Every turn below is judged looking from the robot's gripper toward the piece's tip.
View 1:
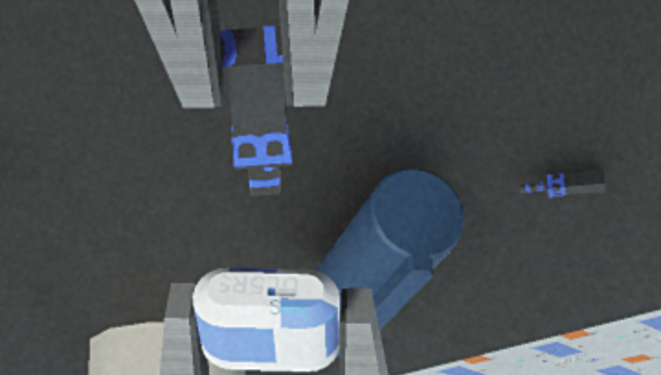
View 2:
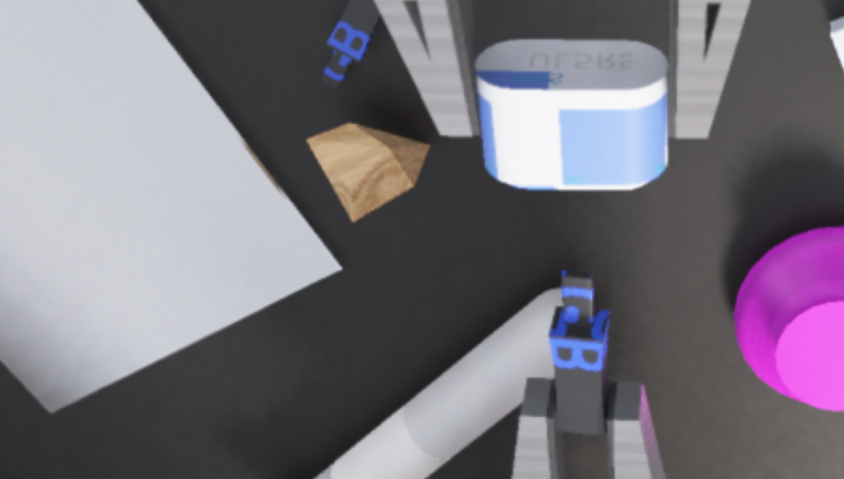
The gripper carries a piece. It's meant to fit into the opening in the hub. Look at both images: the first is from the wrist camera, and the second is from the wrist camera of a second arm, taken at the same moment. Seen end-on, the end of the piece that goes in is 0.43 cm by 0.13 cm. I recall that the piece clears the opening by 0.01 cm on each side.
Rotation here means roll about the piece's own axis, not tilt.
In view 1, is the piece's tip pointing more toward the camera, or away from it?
Away

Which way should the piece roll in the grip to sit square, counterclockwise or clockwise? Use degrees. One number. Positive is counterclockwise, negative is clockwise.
-5
